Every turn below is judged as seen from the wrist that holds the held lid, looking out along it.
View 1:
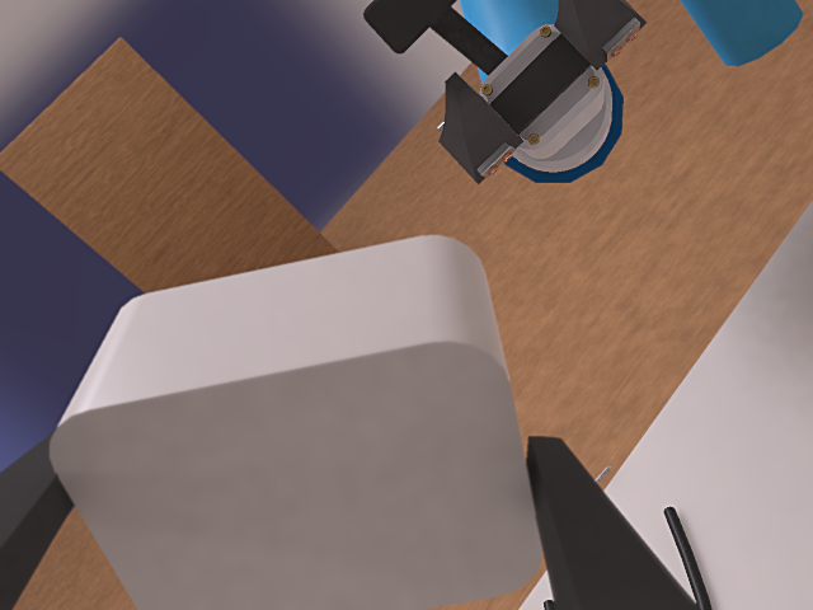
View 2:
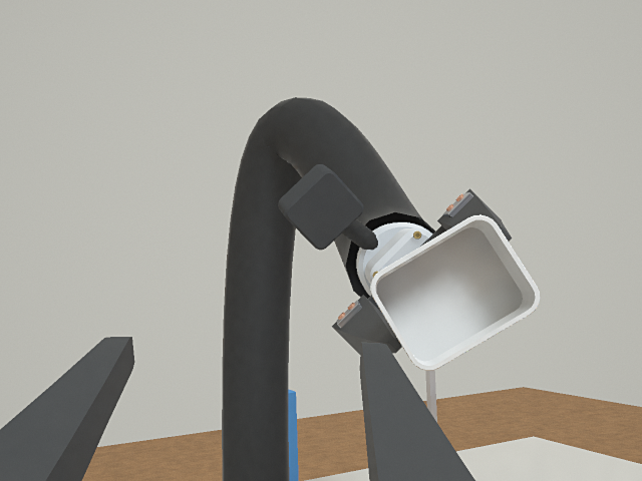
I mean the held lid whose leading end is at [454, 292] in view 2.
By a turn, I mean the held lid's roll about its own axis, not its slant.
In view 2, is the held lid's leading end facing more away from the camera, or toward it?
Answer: toward
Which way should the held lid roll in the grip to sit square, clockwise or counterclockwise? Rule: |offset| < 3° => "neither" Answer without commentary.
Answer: clockwise
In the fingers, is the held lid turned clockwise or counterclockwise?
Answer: counterclockwise
